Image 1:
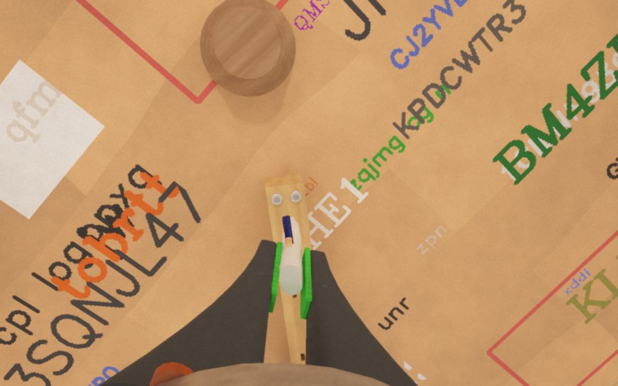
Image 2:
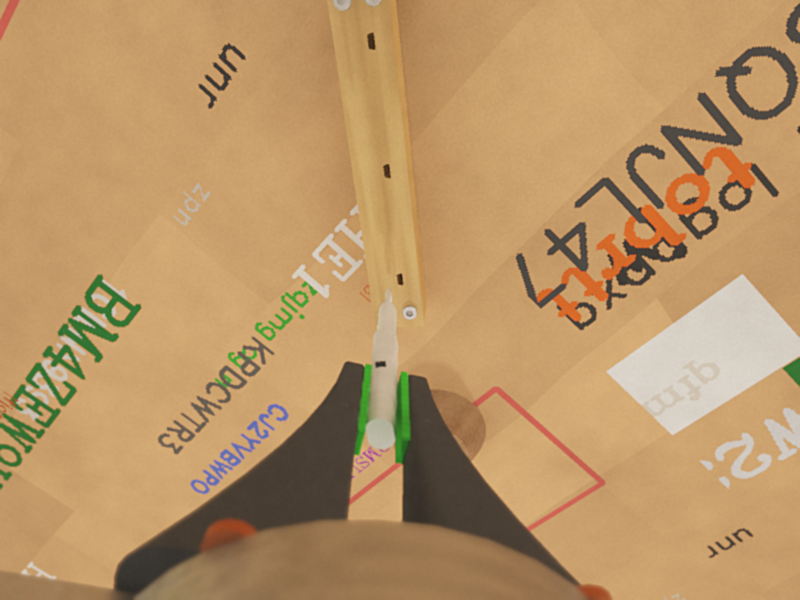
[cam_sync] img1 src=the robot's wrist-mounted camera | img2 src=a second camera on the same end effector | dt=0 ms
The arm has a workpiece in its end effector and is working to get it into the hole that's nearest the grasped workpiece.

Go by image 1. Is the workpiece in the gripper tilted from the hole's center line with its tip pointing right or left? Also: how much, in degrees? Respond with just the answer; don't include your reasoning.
4° right
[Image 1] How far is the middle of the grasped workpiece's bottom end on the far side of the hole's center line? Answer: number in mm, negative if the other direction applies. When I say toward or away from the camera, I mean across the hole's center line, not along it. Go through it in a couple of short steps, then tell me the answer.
Image 1: tip at [292, 220], hole at [284, 223]
Image 2: tip at [388, 293], hole at [400, 279]
Let g be the gap along the axis, d the offset away from image 1's camera, and s the offset to the right in image 1
s ≈ 3.5 mm
In image 1 it looks -0.5 mm out along the axis: 0.35 g + 0.94 d - 0.03 s = -0.5
In image 2 it looks 5.1 mm out along the axis: 0.39 g - 0.84 d + 0.38 s = 5.1
Solving: g = 4.9 mm, d = -2.2 mm
Answer: -2.2
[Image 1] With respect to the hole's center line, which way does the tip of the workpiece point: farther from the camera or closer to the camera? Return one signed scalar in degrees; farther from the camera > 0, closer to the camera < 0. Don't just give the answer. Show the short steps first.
If it were straight, the workpiece would be seen about 20° from end-on
It's seen about 15° from end-on
Its rear end leans 20 - 15 = 5° closer to the camera, so its tip points farther from the camera
Answer: 5
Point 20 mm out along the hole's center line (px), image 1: [288, 241]
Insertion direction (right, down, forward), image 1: [-0.11, -0.27, 0.96]
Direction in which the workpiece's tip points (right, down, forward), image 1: [-0.02, -0.19, 0.98]
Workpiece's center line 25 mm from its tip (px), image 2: [386, 337]
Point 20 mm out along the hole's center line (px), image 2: [393, 305]
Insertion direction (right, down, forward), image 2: [0.10, -0.41, 0.91]
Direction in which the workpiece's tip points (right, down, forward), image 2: [0.01, -0.49, 0.87]
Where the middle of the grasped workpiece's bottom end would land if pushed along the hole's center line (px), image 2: [390, 287]
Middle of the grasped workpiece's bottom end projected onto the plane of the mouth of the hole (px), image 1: [291, 217]
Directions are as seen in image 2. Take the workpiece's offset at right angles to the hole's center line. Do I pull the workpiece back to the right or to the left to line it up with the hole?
right
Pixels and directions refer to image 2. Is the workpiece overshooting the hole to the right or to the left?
left
